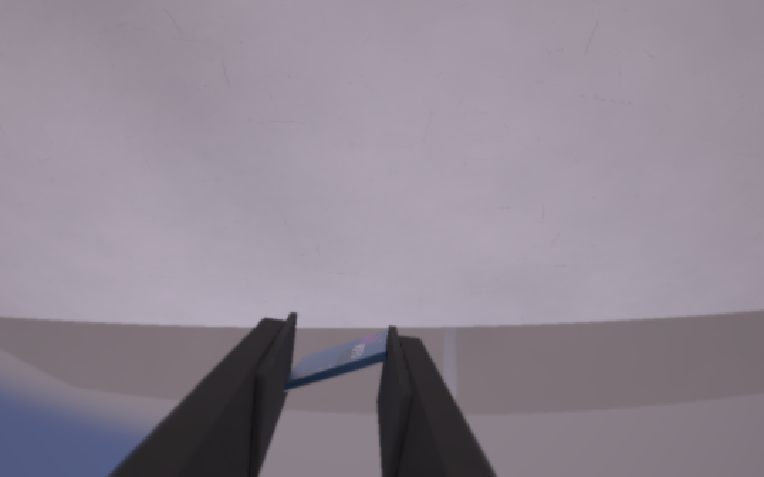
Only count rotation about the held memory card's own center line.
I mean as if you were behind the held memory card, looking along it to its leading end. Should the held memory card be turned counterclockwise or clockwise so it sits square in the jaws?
Clockwise
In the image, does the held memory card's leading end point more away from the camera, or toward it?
Away
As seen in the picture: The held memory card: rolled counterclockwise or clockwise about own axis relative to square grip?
Counterclockwise
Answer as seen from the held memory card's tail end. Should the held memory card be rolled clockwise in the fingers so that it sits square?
Yes
